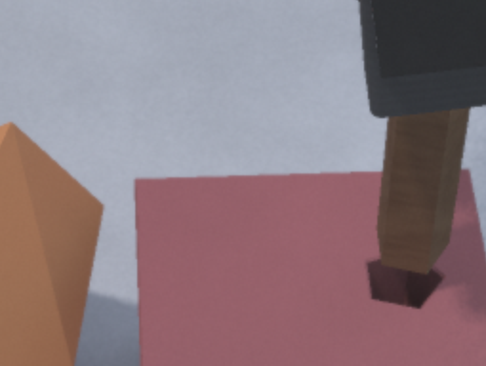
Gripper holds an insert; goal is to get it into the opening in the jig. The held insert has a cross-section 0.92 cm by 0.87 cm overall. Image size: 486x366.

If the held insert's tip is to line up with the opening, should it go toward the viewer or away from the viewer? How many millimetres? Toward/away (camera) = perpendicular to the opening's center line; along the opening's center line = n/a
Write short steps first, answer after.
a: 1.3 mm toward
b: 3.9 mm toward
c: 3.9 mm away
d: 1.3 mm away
Tip at [410, 244], opening at [402, 277]
Gap along the axis ≈ 4.8 mm
Pushed straight in, it lands at [407, 270]
Its miss has a component of 7.9 px away from the viewer
Scale that way ≈ 6.02 px/mm
Offset = 7.9 / 6.02 = 1.3 mm
So: a
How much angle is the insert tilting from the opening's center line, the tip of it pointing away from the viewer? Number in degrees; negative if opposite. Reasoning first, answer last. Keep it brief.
If it were straight, the insert would be seen about 42° from end-on
It's seen about 37° from end-on
Its upper end leans 42 - 37 = 5° toward the viewer, so its tip points away from the viewer
So: 5
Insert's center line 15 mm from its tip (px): [420, 167]
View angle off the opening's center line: 41°
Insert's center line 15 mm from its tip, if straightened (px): [421, 158]
